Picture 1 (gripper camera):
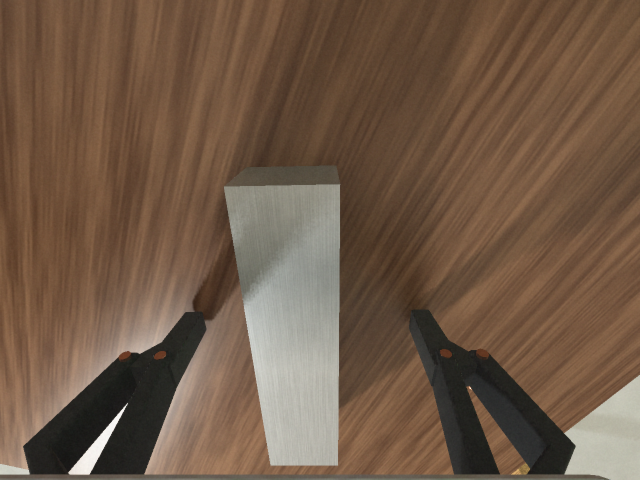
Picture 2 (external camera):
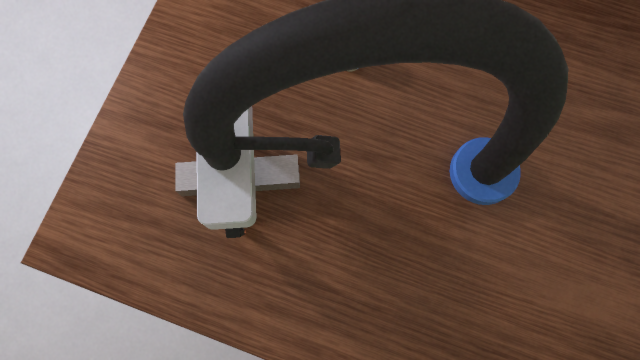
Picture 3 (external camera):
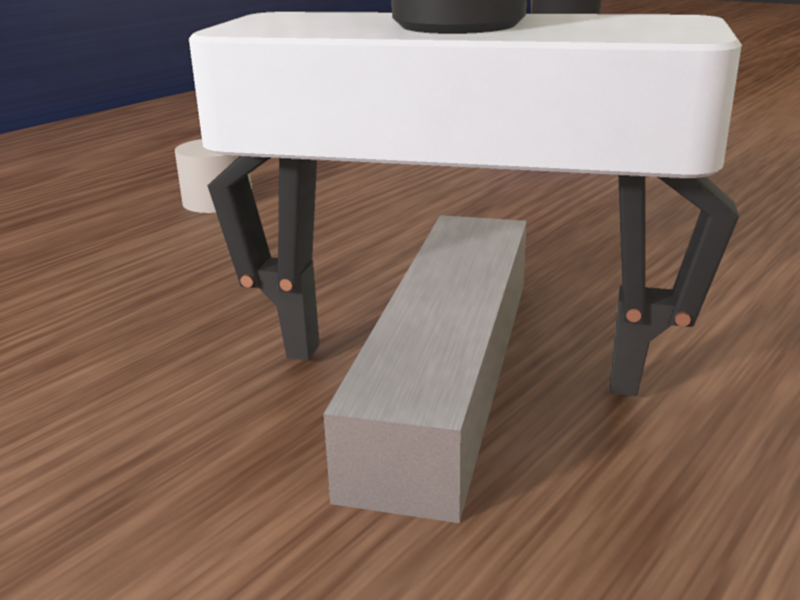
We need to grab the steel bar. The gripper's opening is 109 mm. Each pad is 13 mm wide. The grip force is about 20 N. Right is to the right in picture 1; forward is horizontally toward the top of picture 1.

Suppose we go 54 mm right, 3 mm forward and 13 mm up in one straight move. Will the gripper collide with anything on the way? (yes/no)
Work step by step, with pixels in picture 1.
Path of the gripper's tip: [306, 320] to [417, 333]
Height above the table: 3 mm to 16 mm
After 34 mm, a finger hits the steel bar at [252, 352].
Answer: yes
